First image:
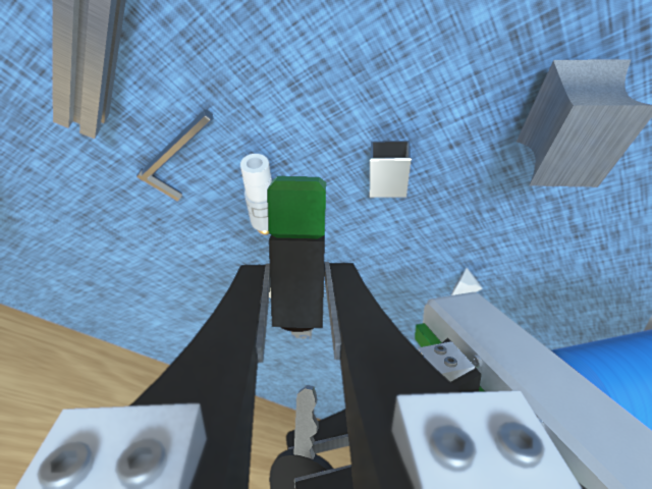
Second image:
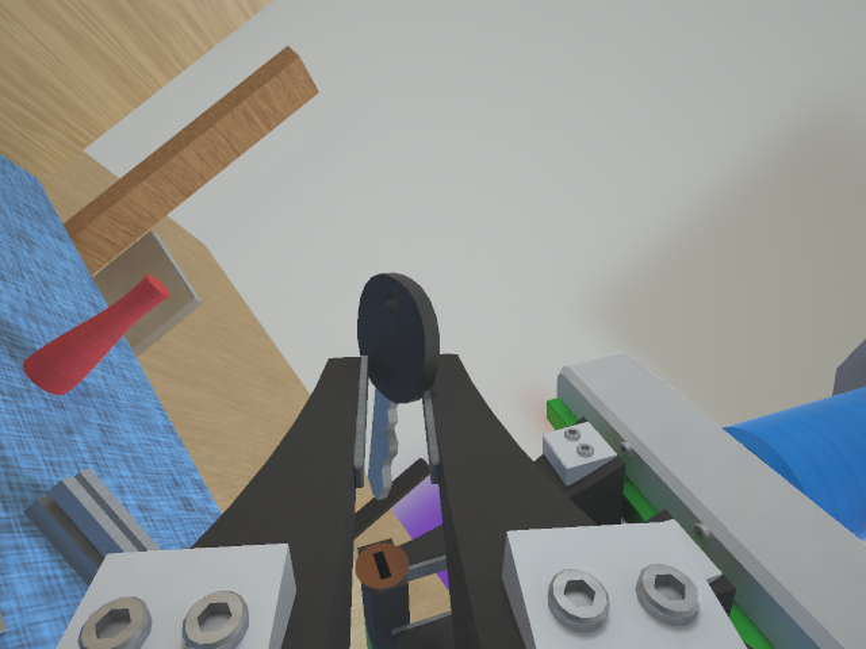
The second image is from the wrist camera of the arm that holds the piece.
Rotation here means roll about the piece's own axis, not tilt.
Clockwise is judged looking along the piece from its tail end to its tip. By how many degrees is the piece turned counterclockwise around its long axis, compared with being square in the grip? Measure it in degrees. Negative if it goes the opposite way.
31
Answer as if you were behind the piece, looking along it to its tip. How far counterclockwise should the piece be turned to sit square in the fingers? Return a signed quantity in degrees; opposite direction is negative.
-31
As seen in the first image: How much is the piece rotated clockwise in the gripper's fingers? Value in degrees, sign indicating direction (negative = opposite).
31
